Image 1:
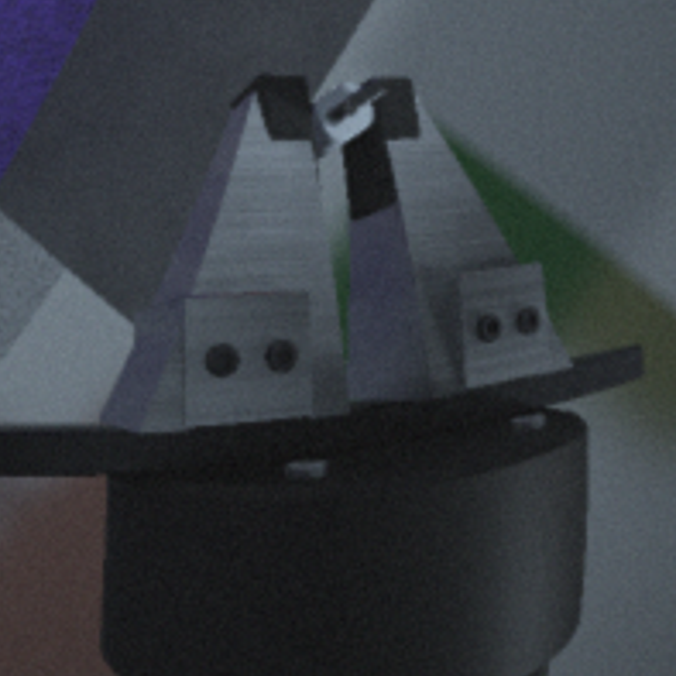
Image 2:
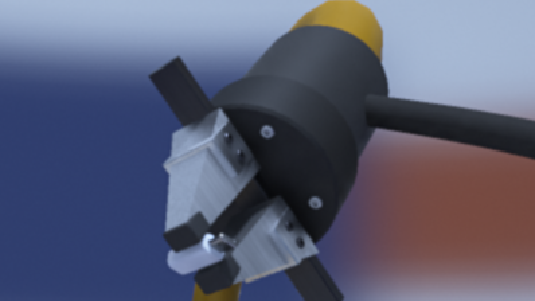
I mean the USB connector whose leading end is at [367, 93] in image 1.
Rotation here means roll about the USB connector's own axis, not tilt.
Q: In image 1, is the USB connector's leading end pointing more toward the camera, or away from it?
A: Toward
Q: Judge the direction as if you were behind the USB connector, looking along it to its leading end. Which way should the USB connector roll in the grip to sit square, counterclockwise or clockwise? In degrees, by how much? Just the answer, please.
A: Counterclockwise, 28 degrees
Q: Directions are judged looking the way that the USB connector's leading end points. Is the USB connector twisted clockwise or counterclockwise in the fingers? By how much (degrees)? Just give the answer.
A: Clockwise, 28 degrees
